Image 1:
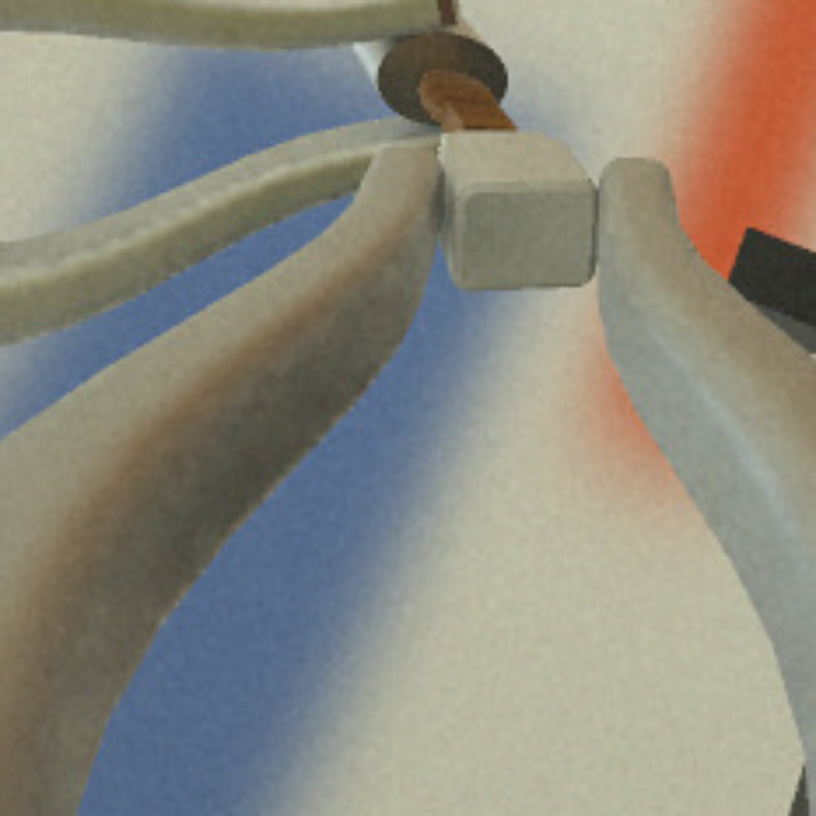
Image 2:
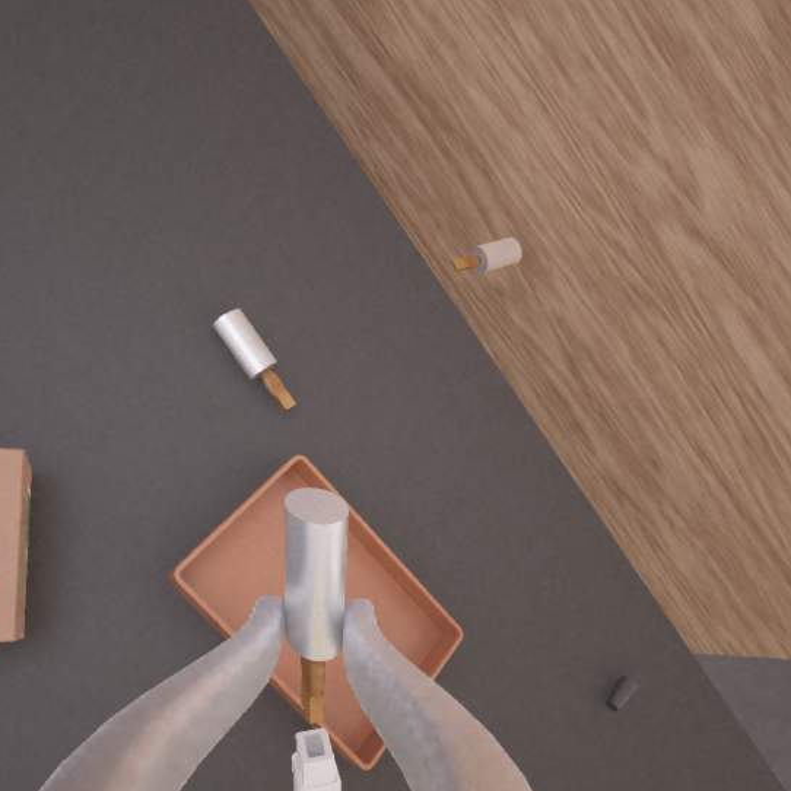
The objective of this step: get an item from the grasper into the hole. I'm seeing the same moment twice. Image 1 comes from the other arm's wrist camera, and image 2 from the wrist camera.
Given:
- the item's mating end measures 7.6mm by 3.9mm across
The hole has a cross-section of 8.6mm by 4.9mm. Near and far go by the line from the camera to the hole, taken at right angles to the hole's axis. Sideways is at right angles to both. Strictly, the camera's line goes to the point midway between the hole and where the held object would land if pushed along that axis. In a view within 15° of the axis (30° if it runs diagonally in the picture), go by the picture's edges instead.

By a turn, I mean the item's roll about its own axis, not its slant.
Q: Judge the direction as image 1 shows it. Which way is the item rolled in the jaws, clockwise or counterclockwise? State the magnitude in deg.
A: 21.5 deg clockwise

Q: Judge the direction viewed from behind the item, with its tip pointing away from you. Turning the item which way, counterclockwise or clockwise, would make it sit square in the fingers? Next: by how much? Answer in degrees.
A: 21.5 deg clockwise

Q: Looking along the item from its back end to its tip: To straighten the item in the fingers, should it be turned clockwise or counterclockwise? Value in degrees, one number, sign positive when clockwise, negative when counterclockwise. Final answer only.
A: 21.5

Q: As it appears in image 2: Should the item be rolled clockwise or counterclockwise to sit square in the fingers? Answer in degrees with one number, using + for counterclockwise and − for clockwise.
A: -21.5
